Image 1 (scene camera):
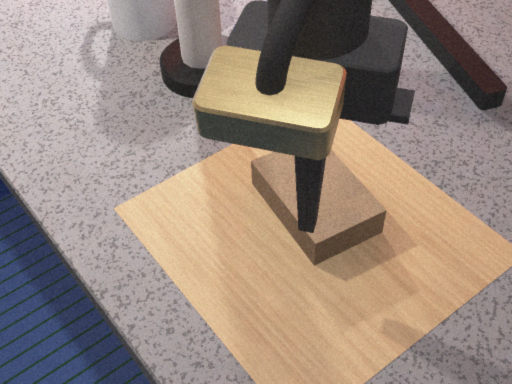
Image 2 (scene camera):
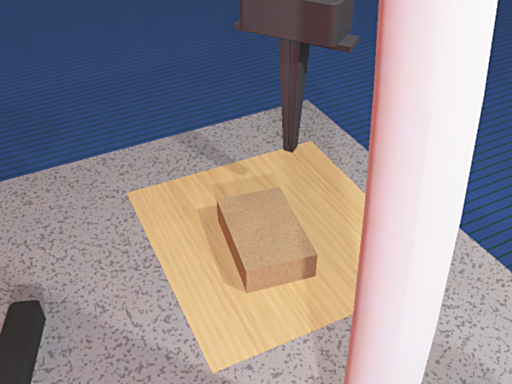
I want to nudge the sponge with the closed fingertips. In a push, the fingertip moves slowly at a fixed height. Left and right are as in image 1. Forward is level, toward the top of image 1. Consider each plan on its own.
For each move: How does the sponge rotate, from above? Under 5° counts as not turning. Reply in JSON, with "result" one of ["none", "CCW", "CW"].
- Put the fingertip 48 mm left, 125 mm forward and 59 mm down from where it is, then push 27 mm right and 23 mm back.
{"result": "none"}
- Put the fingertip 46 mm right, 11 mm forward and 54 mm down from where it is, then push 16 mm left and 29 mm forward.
{"result": "none"}
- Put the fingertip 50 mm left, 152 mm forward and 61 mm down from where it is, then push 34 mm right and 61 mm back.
{"result": "CCW"}
